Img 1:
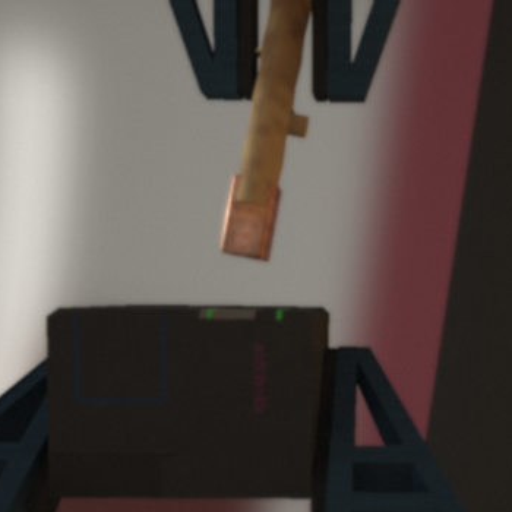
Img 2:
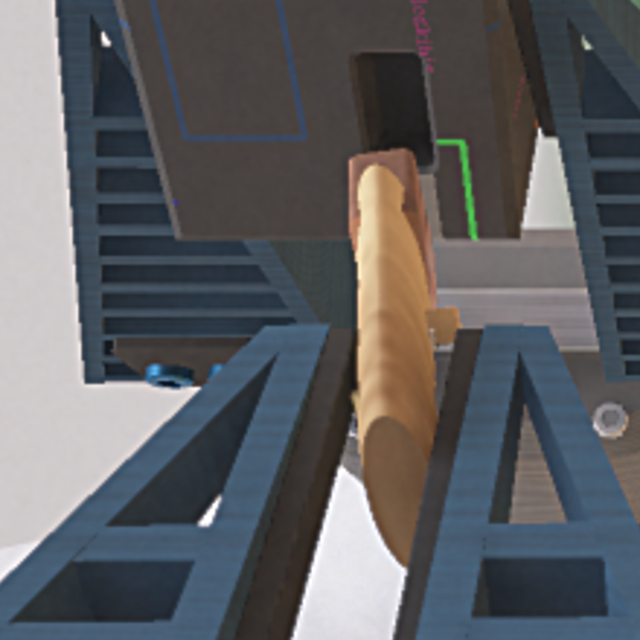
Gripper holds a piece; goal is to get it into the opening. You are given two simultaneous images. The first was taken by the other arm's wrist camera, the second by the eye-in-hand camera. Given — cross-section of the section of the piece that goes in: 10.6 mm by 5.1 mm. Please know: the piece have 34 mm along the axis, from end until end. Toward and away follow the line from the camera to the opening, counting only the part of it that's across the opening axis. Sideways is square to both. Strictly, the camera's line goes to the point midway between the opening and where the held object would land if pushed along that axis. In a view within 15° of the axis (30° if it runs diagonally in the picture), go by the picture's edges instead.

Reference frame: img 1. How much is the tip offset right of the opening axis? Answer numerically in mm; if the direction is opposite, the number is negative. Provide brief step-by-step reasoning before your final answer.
Tip at (245, 257), opening at (250, 307)
Gap along the axis ≈ 6.2 mm
Pushed straight in, it lands at (245, 308)
Its miss has a component of 4.7 px left
Scale that way ≈ 8.15 px/mm
Offset = 4.7 / 8.15 = 0.6 mm
So: -0.6
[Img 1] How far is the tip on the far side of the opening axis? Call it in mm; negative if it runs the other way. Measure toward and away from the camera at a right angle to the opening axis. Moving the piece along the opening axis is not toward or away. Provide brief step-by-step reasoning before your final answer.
Img 1: tip at (245, 257), opening at (250, 307)
Img 2: tip at (392, 205), opening at (395, 113)
Let g be the gap along the axis, d the offset away from img 1's camera, and s the offset to the right in img 1
s ≈ -0.6 mm
In img 1 it looks 6.1 mm out along the axis: 1.0 g + 0.02 d = 6.1
In img 2 it looks 7.0 mm out along the axis: 0.54 g - 0.73 d - 0.43 s = 7.0
Solving: g = 6.2 mm, d = -4.7 mm
So: -4.7
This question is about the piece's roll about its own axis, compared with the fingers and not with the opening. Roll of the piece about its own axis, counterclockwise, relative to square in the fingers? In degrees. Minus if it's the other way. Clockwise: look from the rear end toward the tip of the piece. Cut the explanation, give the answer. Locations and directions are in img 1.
3
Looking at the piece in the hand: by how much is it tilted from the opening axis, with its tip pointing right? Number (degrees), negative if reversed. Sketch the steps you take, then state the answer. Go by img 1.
Tip at (245, 257)
20 mm back along its center line: (275, 93)
If it were straight, that would be at (245, 89)
The difference has a component of 29.6 px right
At about 8.49 px/mm, that's 29.6 / 8.49 = 3.5 mm
Its rear end leans asin(3.5 / 20) = 10° that way, so its tip points left
So: -10
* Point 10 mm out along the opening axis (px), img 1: (250, 229)
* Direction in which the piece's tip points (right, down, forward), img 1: [-0.19, 0.98, 0.06]
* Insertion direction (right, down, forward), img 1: [-0.01, 1.00, 0.07]
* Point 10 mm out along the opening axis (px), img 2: (374, 181)
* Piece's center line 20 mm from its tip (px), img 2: (397, 361)
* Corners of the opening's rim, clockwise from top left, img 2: (352, 54), (420, 54), (435, 170), (371, 170)
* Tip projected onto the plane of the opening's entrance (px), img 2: (404, 163)
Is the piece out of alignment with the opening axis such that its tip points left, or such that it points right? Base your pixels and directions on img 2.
Left
